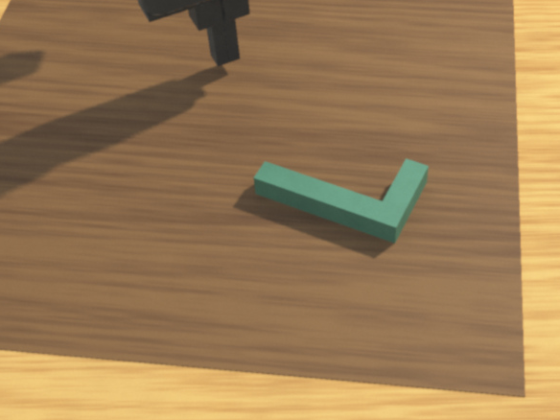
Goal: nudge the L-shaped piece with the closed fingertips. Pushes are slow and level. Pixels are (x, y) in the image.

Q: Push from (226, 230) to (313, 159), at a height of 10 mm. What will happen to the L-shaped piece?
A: It slides, and turns clockwise by about 35° (seen from above).
